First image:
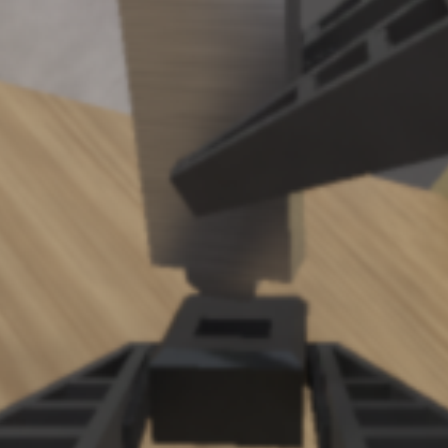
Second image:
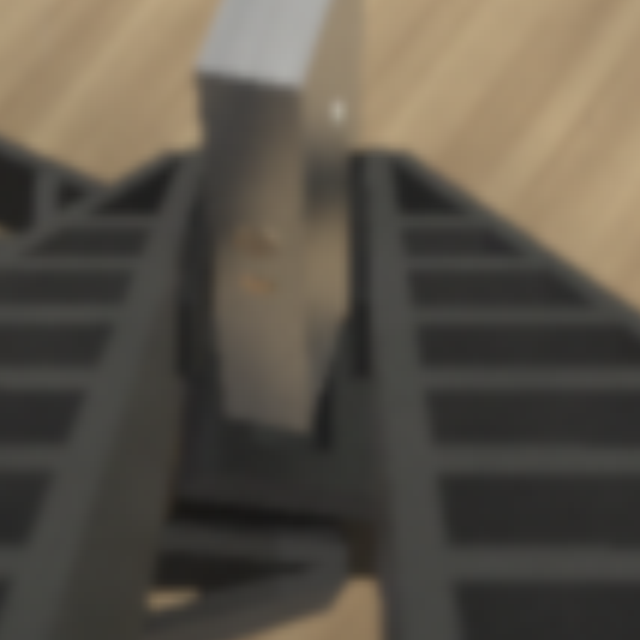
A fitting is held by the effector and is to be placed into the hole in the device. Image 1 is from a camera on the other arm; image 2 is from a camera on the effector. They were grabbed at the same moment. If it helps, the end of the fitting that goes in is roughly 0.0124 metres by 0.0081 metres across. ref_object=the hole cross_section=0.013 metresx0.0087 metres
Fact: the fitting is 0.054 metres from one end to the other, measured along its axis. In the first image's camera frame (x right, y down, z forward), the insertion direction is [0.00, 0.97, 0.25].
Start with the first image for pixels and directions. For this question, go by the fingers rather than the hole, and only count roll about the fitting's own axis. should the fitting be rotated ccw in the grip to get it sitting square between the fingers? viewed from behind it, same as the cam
yes
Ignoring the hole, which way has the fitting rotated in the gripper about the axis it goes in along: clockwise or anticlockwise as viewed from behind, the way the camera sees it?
clockwise
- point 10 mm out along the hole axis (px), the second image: (316, 344)
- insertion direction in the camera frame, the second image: [-0.24, 0.70, 0.67]
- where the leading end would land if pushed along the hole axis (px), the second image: (281, 388)
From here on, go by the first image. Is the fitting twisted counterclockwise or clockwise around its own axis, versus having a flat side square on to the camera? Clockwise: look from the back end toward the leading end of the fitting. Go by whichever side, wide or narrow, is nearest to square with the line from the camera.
clockwise
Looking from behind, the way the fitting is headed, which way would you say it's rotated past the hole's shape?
Clockwise.
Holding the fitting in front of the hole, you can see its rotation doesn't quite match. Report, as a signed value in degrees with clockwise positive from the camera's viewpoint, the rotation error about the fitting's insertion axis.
+13 degrees
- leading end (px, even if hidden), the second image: (297, 353)
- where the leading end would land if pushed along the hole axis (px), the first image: (230, 330)
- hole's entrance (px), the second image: (294, 393)
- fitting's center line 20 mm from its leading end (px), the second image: (293, 236)
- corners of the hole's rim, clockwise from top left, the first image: (200, 318), (272, 319), (269, 338), (192, 336)
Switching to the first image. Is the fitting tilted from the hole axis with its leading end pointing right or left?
right
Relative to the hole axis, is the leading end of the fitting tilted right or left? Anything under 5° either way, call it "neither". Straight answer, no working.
neither
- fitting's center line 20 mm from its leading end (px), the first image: (222, 182)
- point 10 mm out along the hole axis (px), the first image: (233, 272)
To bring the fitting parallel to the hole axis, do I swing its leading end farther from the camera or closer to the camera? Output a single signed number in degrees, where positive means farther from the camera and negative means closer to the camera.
-14
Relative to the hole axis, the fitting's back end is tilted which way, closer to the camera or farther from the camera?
closer
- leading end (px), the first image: (230, 290)
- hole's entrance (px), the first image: (233, 327)
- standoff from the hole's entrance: 7.3 mm
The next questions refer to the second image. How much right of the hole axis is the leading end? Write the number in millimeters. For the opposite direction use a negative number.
-1.5
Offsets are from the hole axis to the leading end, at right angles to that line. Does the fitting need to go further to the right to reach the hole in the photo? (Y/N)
Y
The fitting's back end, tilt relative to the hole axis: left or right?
left
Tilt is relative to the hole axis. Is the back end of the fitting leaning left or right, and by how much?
Left, 14°
